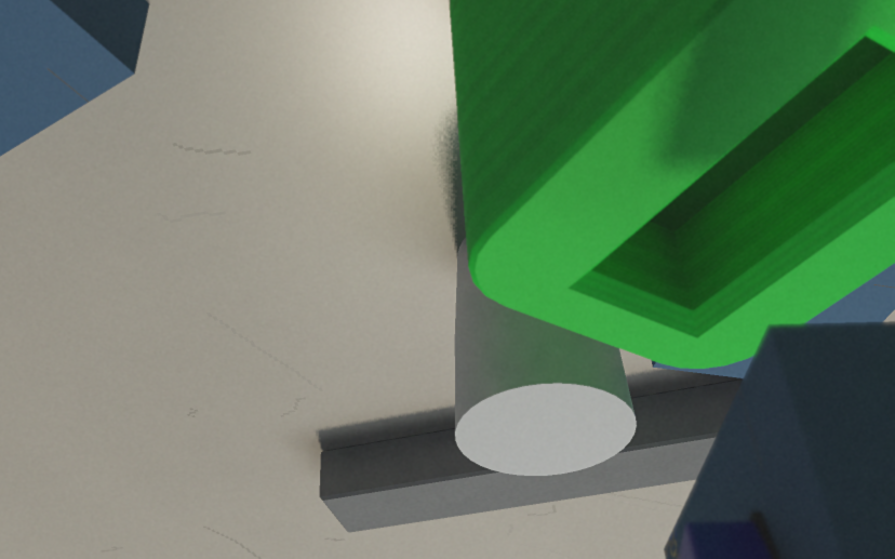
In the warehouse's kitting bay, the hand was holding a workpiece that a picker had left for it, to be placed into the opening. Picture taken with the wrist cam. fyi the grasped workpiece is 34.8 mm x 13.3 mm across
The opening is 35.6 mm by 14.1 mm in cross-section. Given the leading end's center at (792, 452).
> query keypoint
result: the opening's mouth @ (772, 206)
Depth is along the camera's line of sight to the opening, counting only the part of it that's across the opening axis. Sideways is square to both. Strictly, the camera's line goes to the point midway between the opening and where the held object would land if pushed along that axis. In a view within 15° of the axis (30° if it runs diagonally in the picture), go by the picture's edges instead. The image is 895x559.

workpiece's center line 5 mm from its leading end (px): (810, 511)
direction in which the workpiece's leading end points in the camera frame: [-0.03, -0.76, 0.65]
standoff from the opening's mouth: 26.3 mm
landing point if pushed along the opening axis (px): (722, 202)

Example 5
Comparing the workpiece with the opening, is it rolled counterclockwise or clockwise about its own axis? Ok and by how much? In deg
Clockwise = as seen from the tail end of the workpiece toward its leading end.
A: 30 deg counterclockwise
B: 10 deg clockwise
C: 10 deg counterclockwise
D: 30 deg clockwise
A

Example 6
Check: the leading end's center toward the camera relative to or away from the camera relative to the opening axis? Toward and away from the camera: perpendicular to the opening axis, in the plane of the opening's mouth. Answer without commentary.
toward

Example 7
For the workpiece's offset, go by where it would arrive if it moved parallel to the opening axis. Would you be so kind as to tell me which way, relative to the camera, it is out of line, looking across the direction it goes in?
Toward the camera

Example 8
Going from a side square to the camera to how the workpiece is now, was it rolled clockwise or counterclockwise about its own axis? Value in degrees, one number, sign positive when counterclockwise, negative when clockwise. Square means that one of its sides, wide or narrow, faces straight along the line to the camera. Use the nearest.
-24

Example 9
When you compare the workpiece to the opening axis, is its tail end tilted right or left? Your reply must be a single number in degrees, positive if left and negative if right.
-1

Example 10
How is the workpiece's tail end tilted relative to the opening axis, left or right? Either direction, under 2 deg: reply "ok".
ok

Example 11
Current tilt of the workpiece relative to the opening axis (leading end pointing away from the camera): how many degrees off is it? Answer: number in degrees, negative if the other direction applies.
-1
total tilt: 2 deg
